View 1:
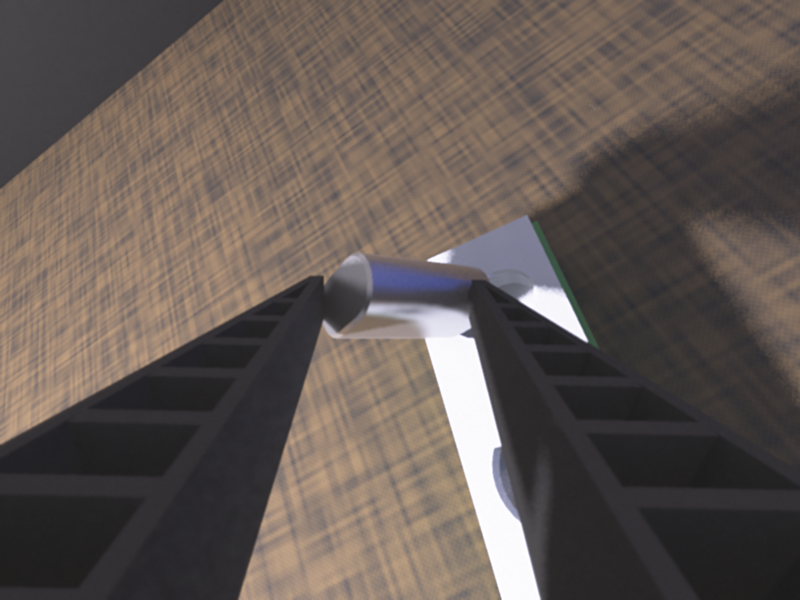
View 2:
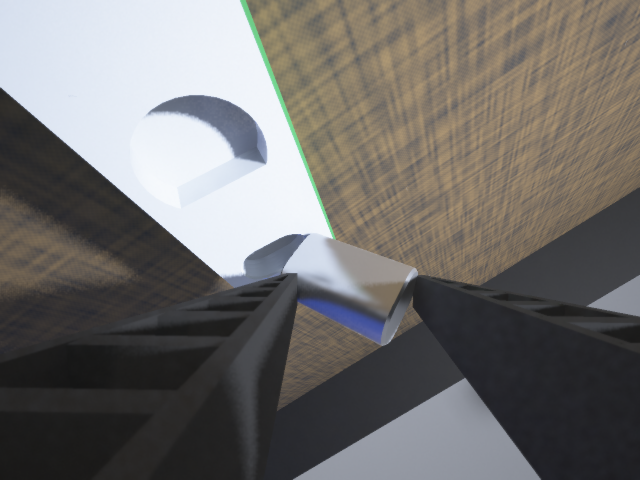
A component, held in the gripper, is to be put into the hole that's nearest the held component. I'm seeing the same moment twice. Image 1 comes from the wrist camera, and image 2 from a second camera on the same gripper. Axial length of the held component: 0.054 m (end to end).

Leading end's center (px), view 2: (300, 263)
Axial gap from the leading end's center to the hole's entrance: 10 mm

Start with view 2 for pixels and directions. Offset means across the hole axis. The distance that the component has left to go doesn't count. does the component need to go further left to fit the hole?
yes

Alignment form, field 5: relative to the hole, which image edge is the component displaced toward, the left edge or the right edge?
Right edge

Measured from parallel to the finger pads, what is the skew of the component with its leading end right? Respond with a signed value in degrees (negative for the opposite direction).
-56
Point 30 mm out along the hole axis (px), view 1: (471, 275)
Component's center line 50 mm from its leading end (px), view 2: (393, 303)
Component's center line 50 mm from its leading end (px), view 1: (352, 297)

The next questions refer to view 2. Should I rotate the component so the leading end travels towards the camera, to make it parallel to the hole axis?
Yes

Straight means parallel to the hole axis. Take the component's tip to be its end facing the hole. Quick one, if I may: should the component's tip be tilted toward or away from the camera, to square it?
Toward

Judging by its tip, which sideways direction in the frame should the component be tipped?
Right

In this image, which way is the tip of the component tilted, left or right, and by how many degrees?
Left, 34 degrees

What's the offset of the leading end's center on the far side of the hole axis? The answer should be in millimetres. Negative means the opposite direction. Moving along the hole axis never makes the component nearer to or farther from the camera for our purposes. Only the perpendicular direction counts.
0
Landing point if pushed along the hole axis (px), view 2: (293, 249)
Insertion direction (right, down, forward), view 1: [0.40, 0.34, 0.85]
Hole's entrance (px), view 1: (490, 303)
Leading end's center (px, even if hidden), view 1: (461, 303)
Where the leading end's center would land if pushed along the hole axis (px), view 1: (468, 311)

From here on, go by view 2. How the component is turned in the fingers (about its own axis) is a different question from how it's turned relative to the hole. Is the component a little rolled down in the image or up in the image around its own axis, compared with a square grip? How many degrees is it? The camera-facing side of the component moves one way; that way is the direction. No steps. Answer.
Down, 24°

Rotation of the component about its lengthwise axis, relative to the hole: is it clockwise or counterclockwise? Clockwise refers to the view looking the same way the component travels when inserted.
Clockwise

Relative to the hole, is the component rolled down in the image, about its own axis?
No
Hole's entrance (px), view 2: (276, 257)
